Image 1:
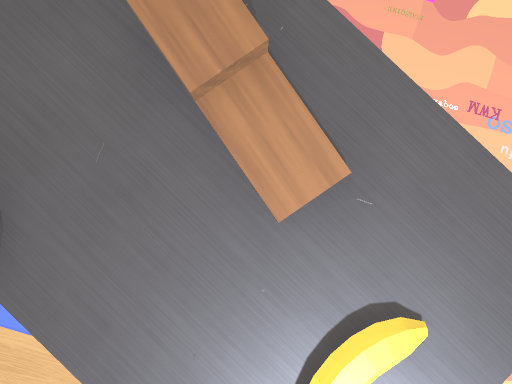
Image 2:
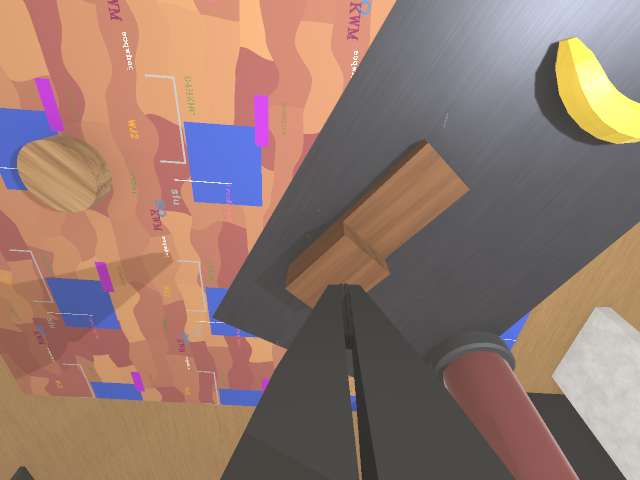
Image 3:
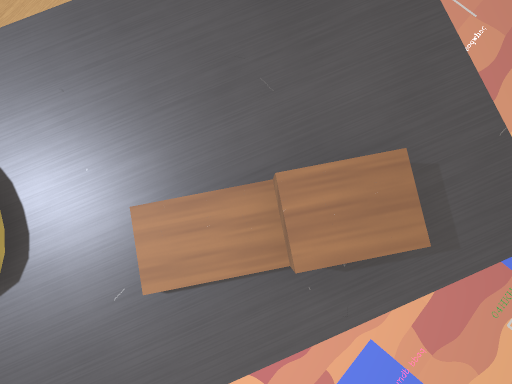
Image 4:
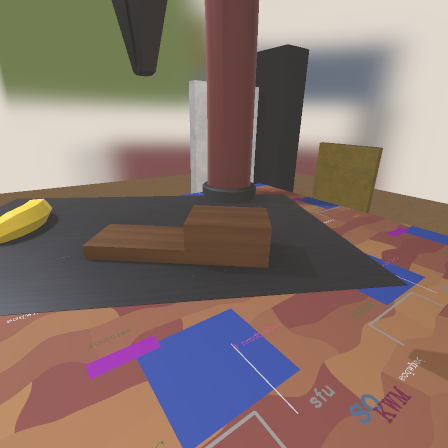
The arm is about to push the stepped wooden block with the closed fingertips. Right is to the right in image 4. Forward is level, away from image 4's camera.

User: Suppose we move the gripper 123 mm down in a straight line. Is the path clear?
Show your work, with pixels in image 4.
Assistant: Path of the gripper's tip: (144, 75) to (157, 254)
Height above the table: 145 mm to 22 mm
Nothing is in the way.
Answer: Yes
